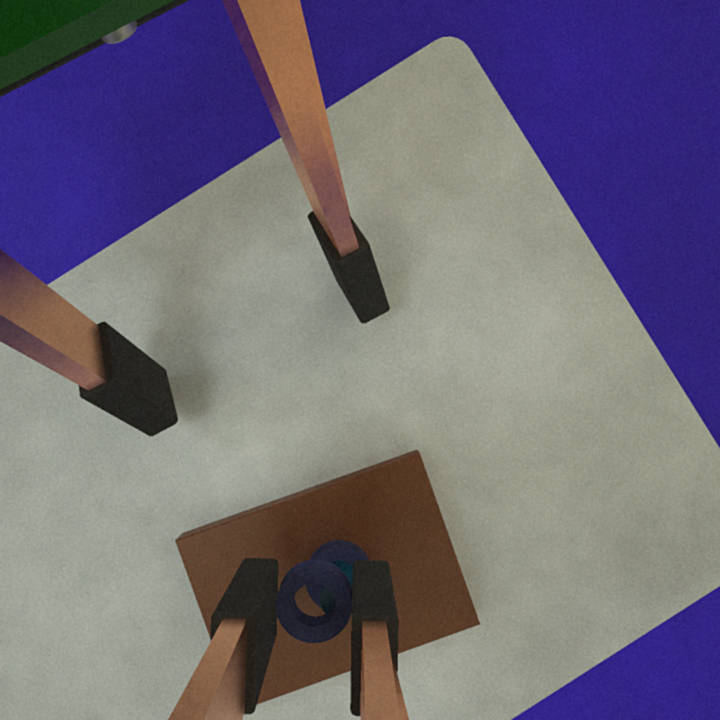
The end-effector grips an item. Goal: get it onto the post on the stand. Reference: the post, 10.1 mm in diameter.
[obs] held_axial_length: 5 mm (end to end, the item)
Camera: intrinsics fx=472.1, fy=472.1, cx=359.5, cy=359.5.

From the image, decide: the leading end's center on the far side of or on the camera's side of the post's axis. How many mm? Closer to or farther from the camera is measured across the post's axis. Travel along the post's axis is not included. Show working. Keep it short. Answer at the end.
Leading end at [315, 595], post at [337, 600]
Gap along the axis ≈ 0.1 mm
Pushed straight on, it lands at [315, 595]
Its miss has a component of 2.5 px towards the camera
Scale that way ≈ 3.48 px/mm
Offset = 2.5 / 3.48 = 0.7 mm
So: camera's side, 0.7 mm

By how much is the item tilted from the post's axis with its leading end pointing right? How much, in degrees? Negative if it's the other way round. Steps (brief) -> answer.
Leading end at [315, 595]
10 mm back along its center line: [312, 614]
If it were straight, that would be at [312, 614]
The difference has a component of 0.0 px right
At about 3.78 px/mm, that's 0.0 / 3.78 = 0.0 mm
Its tail end leans asin(0.0 / 10) = 0° that way
So: 0
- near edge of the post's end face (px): [339, 582]
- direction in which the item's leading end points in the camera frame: [-0.01, -0.01, 1.00]
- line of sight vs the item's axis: 27°
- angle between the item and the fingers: 0°
